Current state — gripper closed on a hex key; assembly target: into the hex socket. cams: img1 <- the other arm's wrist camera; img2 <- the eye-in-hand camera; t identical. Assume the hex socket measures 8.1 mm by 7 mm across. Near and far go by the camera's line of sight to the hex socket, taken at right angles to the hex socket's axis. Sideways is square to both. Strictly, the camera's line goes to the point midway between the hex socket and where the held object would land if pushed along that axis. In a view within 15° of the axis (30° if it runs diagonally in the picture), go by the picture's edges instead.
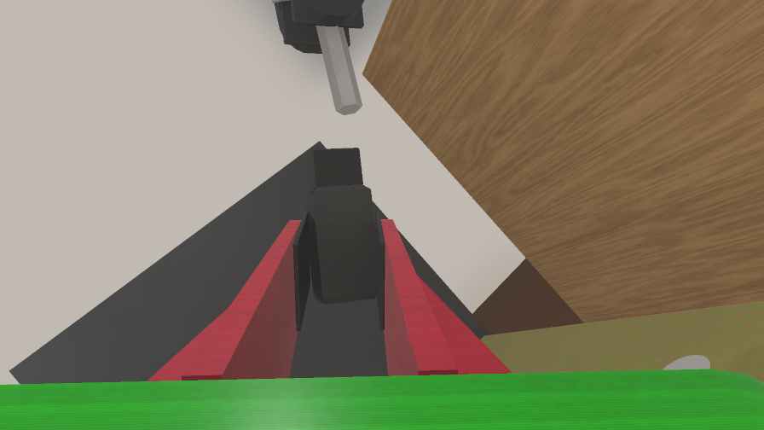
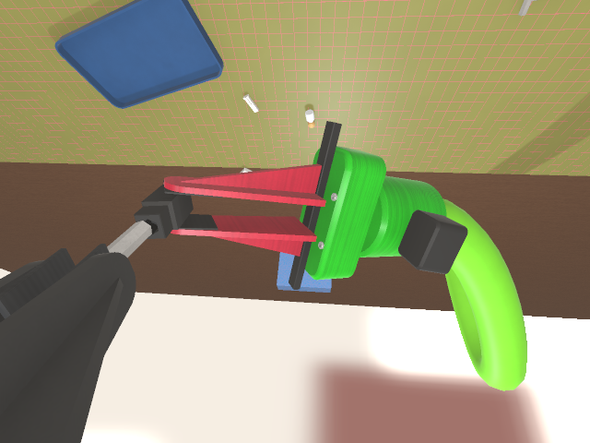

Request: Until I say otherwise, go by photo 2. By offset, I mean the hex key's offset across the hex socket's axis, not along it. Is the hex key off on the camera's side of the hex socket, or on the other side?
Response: the camera's side
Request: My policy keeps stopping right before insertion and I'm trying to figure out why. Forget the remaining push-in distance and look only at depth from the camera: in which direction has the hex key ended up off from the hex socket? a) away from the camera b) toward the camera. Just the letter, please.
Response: b
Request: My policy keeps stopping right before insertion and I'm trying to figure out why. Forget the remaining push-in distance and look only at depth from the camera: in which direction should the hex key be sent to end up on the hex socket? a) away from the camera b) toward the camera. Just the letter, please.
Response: a
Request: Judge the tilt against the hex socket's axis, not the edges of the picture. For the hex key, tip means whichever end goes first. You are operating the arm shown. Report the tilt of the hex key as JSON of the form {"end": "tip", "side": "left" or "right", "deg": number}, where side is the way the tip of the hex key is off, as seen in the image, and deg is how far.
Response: {"end": "tip", "side": "right", "deg": 2}
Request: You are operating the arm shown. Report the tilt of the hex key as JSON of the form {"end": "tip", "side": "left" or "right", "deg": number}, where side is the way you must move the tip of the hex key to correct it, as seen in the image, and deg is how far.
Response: {"end": "tip", "side": "left", "deg": 2}
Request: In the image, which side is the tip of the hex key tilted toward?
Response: Right
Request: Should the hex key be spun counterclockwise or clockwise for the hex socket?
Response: Counterclockwise
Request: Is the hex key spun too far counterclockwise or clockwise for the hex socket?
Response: Clockwise
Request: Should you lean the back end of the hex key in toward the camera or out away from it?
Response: toward
